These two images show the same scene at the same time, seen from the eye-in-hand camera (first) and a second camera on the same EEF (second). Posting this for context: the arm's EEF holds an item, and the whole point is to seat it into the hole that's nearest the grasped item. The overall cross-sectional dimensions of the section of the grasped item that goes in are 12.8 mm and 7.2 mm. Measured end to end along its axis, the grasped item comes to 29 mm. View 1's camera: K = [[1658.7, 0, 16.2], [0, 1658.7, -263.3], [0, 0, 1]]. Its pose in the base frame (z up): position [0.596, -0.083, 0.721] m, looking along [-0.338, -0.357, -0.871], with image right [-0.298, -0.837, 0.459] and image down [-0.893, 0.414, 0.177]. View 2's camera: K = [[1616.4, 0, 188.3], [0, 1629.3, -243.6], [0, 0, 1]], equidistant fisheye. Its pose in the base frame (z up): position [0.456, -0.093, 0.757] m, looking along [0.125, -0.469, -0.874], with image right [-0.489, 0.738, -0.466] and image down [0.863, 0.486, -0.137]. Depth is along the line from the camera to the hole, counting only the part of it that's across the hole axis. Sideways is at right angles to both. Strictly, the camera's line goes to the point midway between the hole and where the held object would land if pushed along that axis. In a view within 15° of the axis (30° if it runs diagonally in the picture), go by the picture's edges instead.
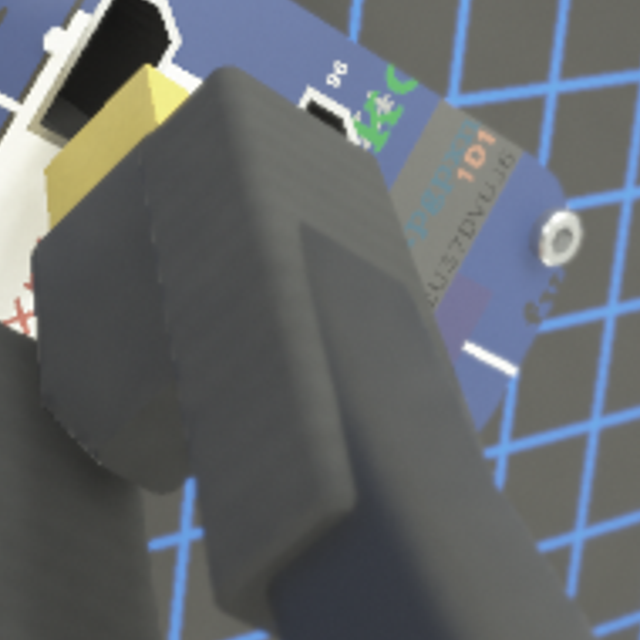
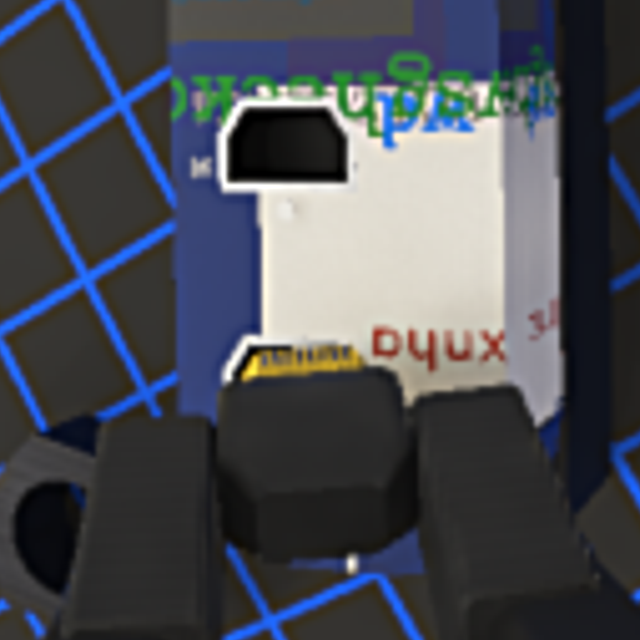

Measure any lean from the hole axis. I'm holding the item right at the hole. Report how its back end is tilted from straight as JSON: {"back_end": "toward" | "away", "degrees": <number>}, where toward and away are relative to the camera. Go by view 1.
{"back_end": "toward", "degrees": 10}
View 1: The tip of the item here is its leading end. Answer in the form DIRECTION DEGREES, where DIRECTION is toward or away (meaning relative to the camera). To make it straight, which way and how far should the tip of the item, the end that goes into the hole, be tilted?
toward 10
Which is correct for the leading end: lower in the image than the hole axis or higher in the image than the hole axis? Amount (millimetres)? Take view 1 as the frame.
lower, 3.4 mm
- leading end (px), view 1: (128, 136)
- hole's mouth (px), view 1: (112, 72)
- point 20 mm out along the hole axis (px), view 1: (254, 171)
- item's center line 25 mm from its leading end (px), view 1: (169, 380)
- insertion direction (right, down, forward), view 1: [-0.46, -0.18, 0.87]
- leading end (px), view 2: (306, 381)
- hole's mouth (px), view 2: (291, 383)
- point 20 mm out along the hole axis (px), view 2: (199, 428)
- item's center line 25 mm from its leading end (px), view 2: (319, 500)
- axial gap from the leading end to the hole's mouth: 4.3 mm
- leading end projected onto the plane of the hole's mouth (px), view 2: (324, 372)
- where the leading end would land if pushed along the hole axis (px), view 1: (101, 115)
